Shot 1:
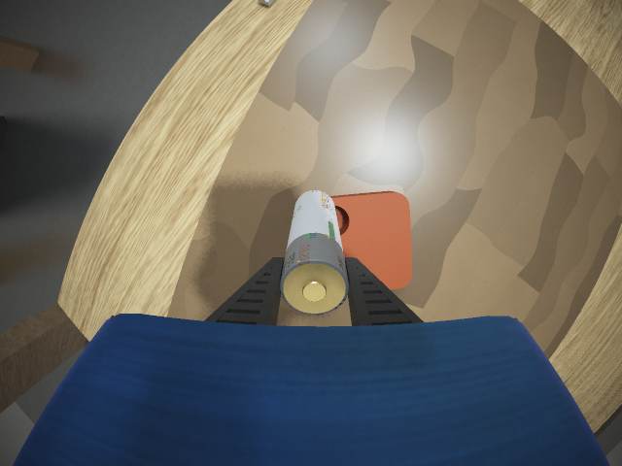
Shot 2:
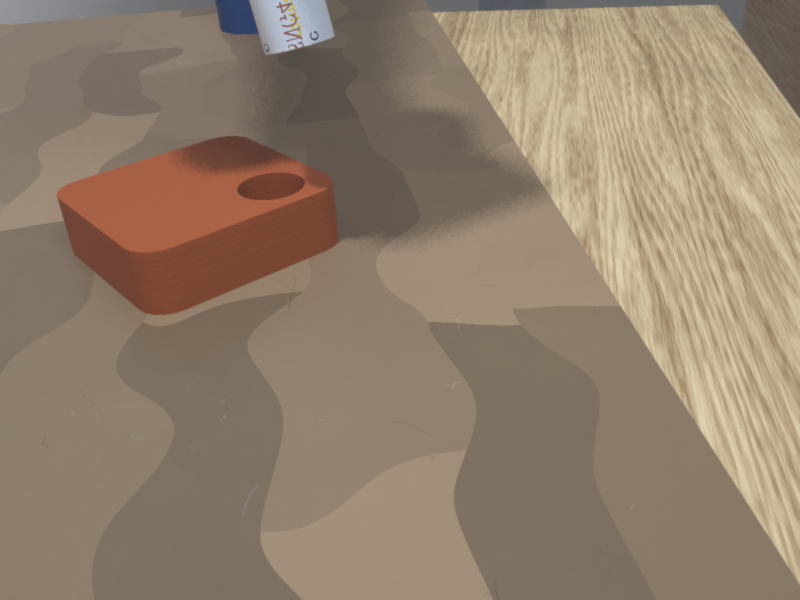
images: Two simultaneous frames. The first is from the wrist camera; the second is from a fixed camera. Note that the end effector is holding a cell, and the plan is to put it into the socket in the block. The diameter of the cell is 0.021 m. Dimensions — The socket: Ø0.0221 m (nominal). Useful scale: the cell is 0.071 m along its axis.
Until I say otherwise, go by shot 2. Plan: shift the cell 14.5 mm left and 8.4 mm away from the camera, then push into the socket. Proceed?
No. Swing the cell's back end 9° right and 11° towards the camera, pivoting on its tip. Then make that move, and slide it straight in.

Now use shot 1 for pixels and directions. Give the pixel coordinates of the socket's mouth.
(333, 221)

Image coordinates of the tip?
(314, 209)

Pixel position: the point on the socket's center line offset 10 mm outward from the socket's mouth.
(333, 223)

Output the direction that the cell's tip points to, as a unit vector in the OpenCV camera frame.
[0.01, -0.42, 0.91]

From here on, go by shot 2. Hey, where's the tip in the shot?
(300, 46)

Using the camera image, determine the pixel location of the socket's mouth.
(271, 185)

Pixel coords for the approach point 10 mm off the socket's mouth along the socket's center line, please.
(266, 157)

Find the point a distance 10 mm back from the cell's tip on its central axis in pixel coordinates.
(290, 11)

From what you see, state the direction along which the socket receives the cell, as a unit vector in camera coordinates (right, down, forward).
[0.06, 0.85, 0.52]

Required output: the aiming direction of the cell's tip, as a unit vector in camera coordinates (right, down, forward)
[0.24, 0.90, 0.36]

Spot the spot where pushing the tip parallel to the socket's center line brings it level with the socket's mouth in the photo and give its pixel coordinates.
(317, 190)

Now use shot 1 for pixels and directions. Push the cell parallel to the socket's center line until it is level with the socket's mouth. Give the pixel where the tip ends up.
(319, 201)

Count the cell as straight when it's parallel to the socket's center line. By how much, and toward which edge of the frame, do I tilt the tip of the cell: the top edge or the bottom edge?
14° toward the bottom edge
